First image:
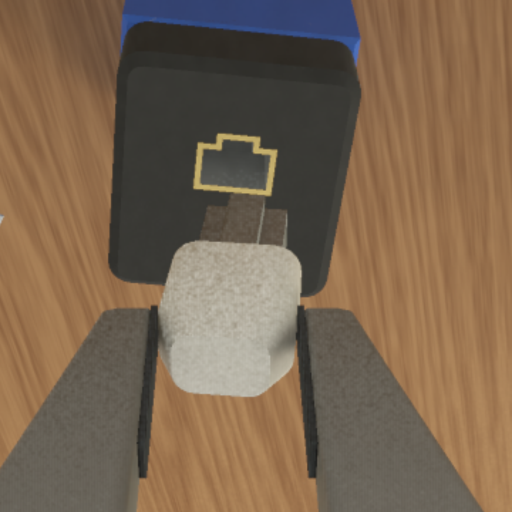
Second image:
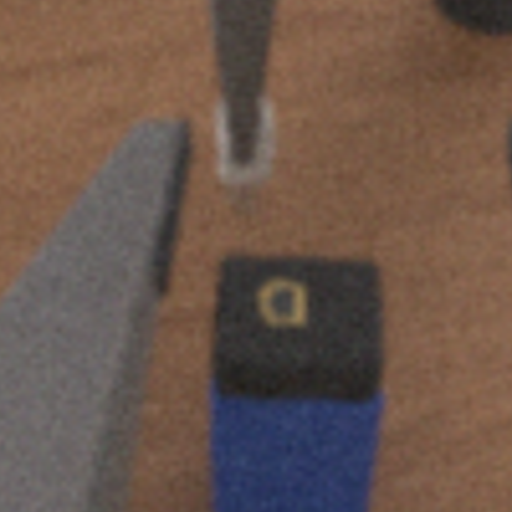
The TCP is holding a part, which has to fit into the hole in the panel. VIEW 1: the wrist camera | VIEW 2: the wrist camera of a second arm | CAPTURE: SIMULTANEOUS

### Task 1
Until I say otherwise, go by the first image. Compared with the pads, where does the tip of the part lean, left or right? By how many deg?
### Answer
right, 6°

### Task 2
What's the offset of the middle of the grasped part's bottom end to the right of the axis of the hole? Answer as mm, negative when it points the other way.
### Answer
1.9

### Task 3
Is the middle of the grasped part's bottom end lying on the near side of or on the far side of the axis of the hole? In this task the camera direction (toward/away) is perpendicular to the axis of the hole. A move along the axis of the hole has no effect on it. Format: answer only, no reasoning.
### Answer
near side

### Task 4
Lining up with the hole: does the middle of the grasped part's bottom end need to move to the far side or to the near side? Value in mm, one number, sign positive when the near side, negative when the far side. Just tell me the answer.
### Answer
-11.2

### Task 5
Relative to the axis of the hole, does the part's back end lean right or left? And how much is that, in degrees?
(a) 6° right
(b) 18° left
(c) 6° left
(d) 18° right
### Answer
c

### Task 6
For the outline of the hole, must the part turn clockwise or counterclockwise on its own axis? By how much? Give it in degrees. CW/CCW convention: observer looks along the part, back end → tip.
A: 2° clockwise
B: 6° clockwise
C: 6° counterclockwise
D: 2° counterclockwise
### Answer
B

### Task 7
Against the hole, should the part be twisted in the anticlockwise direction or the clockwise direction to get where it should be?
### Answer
clockwise
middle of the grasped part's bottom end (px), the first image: (247, 226)
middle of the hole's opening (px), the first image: (234, 169)
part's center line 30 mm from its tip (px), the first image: (224, 344)
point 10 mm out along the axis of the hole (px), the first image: (235, 196)
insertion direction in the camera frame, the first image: [0.00, -0.59, 0.81]
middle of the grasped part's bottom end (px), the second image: (245, 198)
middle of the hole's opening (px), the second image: (285, 304)
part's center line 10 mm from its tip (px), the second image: (245, 172)
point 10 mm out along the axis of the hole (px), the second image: (286, 279)
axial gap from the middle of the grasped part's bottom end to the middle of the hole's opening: 39.6 mm
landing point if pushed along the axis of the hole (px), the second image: (244, 301)
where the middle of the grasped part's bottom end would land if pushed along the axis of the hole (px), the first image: (244, 112)
